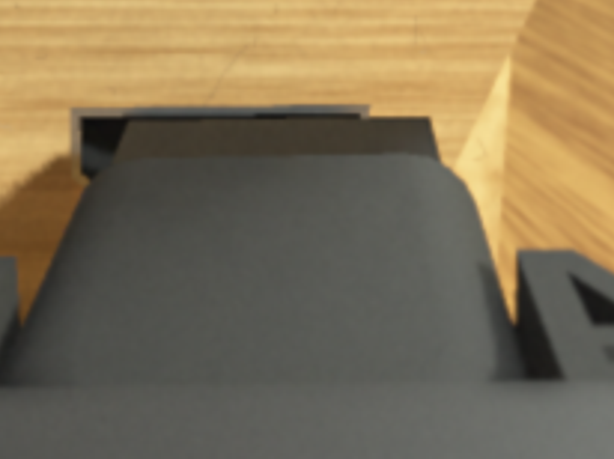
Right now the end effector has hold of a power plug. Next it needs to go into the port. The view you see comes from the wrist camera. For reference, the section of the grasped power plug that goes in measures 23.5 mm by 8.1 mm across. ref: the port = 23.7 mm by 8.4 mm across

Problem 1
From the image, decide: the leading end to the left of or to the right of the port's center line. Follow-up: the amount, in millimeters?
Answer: right, 4.6 mm

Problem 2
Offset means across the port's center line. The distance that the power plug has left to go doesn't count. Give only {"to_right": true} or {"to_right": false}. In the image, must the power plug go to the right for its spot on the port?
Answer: {"to_right": false}

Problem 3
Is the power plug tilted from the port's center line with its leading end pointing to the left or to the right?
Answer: right

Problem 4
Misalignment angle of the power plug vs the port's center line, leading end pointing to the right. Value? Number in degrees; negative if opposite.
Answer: 7

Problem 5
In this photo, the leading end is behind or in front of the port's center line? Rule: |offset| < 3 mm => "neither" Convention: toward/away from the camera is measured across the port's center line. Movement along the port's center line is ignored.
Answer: neither

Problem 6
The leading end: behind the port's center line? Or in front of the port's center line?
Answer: in front

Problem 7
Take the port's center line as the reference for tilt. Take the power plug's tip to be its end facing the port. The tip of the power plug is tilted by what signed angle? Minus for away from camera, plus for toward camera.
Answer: -4°

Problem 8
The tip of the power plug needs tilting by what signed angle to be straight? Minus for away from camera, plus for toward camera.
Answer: +4°

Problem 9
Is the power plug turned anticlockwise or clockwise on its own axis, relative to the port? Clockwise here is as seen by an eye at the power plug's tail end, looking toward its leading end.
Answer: anticlockwise

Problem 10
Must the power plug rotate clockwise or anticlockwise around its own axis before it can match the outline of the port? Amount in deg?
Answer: clockwise, 3 deg
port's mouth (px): (220, 161)
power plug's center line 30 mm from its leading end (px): (269, 320)
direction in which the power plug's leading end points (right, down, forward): [0.03, -0.21, 0.98]
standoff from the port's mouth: 9.4 mm
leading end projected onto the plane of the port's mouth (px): (268, 128)
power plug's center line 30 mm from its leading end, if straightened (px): (335, 341)
